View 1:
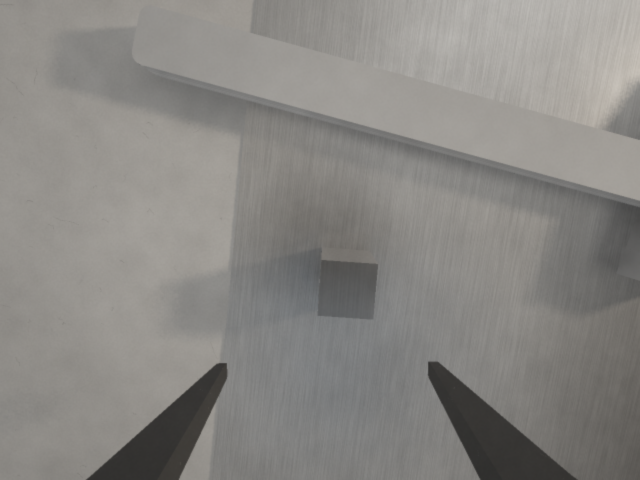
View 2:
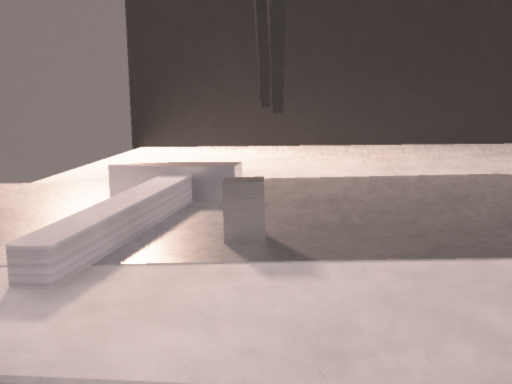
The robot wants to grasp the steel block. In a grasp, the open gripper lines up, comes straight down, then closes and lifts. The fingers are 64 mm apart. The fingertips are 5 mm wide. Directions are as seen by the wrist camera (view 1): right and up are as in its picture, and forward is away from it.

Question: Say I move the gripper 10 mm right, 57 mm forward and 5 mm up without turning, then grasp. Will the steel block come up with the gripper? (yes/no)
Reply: no
